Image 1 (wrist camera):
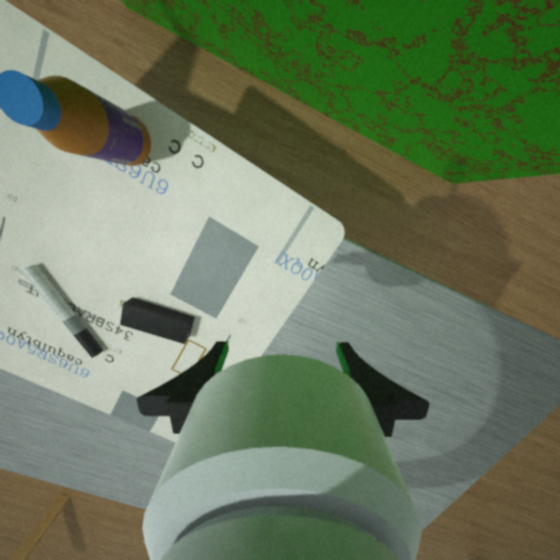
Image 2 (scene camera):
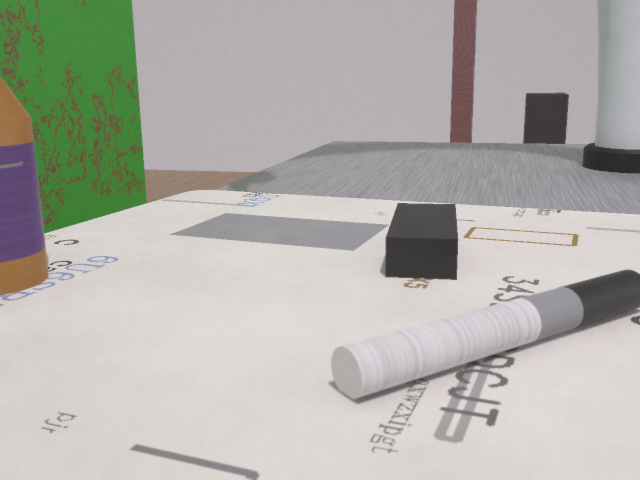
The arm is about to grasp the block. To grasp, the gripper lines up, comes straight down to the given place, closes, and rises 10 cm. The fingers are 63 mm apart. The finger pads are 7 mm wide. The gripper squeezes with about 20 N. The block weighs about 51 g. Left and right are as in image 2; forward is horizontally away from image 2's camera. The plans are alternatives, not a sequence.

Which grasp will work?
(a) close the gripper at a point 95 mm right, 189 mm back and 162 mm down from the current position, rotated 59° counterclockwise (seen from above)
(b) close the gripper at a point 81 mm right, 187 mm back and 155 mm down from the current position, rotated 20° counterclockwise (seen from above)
(a)
